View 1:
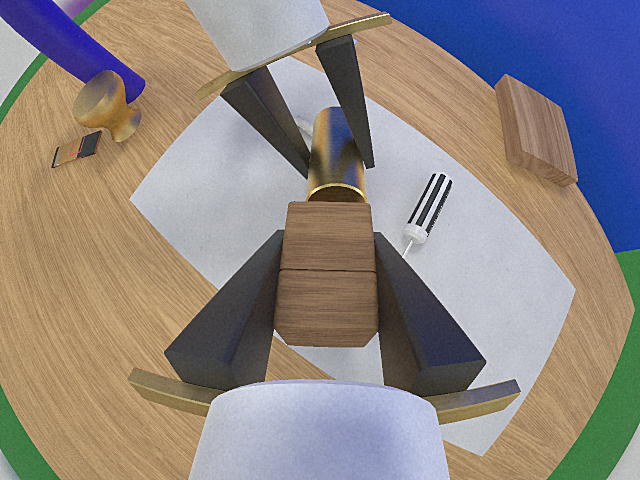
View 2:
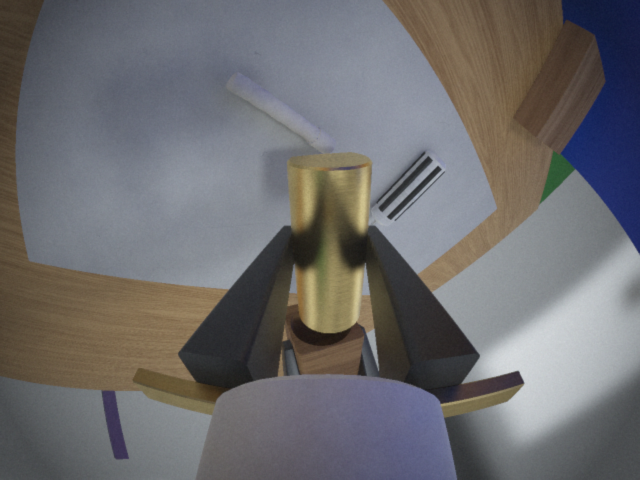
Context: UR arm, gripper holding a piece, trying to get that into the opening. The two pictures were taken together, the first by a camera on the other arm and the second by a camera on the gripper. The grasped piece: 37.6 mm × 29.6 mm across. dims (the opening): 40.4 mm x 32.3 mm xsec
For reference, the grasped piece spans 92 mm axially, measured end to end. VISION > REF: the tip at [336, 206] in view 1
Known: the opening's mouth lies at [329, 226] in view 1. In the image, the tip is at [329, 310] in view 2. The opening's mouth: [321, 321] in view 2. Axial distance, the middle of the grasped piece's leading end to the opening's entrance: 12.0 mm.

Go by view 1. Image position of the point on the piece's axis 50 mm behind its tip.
[336, 154]

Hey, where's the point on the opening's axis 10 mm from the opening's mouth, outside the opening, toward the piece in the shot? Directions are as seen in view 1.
[329, 212]

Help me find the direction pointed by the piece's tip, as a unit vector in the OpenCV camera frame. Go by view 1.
[-0.04, 0.84, -0.54]

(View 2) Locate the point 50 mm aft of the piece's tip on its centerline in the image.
[329, 241]

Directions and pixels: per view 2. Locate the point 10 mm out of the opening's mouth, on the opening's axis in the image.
[321, 311]

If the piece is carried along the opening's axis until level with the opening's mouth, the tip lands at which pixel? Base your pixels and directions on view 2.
[329, 323]

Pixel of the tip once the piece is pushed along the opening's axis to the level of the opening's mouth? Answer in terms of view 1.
[336, 222]

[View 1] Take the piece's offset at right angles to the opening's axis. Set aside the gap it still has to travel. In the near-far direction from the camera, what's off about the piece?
It's too near the camera.

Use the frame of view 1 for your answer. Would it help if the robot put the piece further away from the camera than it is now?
Yes

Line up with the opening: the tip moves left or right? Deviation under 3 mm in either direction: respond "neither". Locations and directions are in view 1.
left

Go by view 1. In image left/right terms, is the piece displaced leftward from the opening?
No

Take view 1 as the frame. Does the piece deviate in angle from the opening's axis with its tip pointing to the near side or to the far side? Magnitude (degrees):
0 degrees

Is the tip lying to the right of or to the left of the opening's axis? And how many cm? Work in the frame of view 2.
right, 0.51 cm

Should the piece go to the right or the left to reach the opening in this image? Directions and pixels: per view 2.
The left
